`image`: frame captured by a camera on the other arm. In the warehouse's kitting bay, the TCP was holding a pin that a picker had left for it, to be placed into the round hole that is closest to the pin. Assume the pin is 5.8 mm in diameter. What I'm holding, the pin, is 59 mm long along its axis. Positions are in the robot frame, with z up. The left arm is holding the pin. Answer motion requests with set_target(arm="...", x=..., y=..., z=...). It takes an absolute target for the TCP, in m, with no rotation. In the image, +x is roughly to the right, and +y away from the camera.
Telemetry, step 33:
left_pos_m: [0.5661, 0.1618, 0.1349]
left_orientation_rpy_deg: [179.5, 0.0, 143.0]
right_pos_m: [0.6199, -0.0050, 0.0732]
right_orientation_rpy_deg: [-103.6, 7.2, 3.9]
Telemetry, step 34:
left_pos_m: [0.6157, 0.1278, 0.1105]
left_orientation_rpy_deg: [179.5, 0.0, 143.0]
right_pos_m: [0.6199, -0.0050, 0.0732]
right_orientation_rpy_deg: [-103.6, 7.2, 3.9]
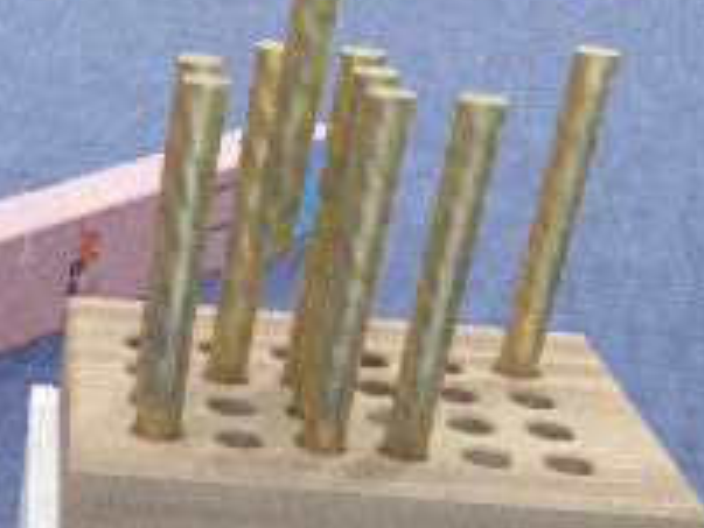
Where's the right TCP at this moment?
[0.6199, -0.0050, 0.0732]

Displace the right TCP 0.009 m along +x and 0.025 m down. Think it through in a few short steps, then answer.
Now at [0.6199, -0.0050, 0.0732]
Move by [0.0090, 0.0000, -0.0250]
x: 0.6199 + 0.0090 = 0.6289
y: -0.0050 + 0.0000 = -0.0050
z: 0.0732 - 0.0250 = 0.0482
Final answer: set_target(arm="right", x=0.6289, y=-0.0050, z=0.0482)
